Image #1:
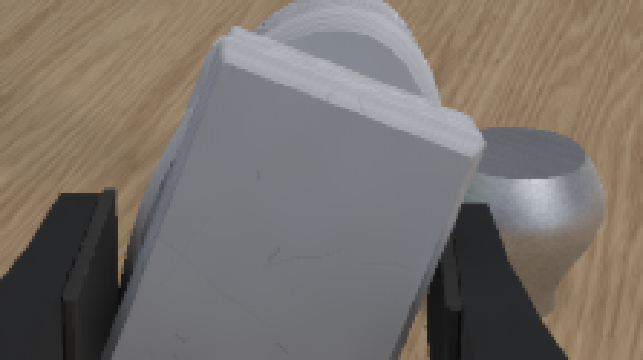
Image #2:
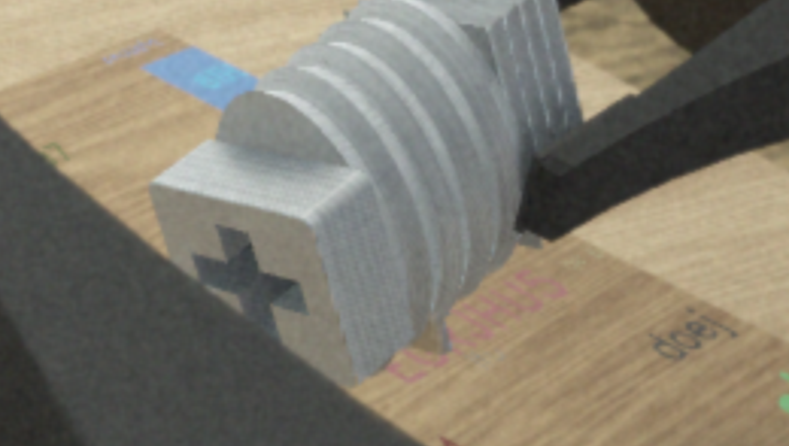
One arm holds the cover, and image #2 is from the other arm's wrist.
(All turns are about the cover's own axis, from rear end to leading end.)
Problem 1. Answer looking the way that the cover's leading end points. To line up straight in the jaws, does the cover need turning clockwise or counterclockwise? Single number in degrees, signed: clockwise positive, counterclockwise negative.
-19.8
